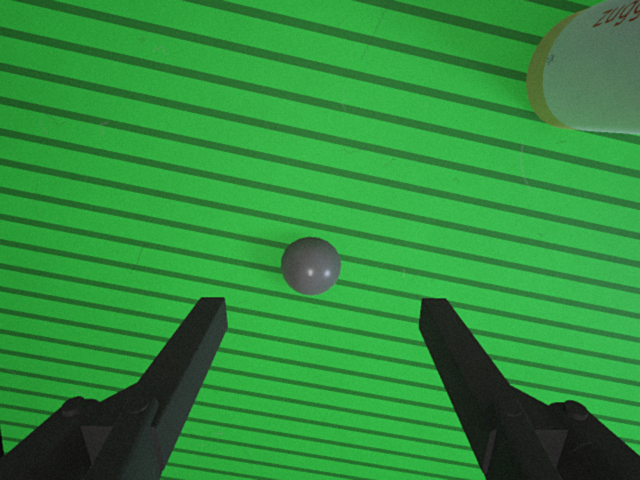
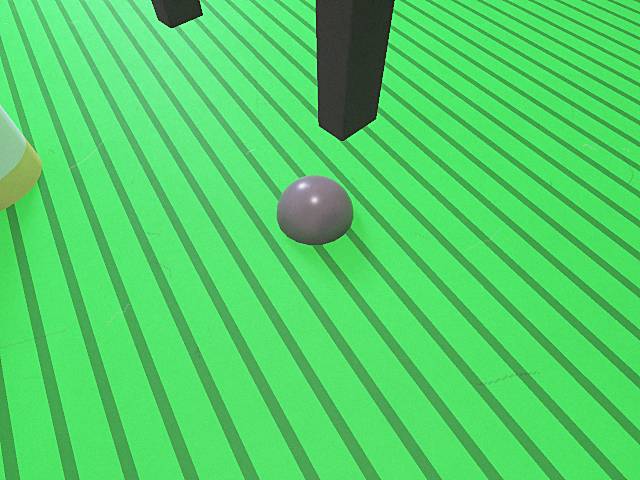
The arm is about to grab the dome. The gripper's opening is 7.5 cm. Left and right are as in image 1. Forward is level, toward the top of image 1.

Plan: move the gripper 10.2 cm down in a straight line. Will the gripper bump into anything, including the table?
Yes.
